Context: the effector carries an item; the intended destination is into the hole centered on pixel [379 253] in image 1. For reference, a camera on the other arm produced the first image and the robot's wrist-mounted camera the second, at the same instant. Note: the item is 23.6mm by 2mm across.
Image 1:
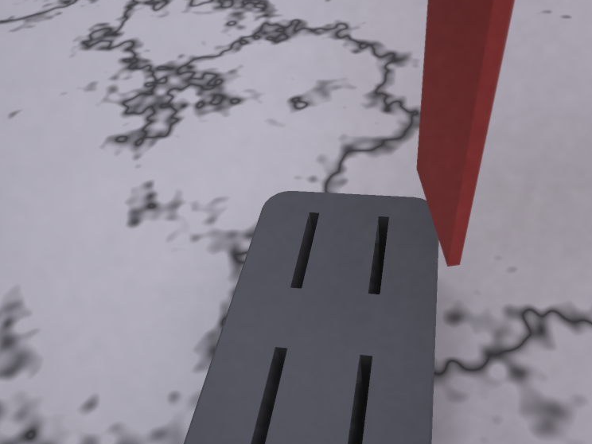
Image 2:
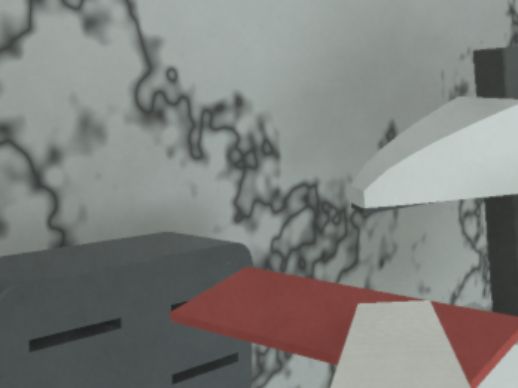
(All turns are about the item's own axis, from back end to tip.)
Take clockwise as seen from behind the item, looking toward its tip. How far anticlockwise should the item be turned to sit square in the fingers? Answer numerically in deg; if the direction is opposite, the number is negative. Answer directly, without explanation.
-6.7
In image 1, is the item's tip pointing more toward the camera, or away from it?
Away
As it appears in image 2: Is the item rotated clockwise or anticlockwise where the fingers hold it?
Anticlockwise
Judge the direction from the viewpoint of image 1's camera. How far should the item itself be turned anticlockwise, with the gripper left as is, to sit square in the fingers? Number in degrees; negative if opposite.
-6.7
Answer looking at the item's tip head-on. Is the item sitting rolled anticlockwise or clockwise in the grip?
Clockwise
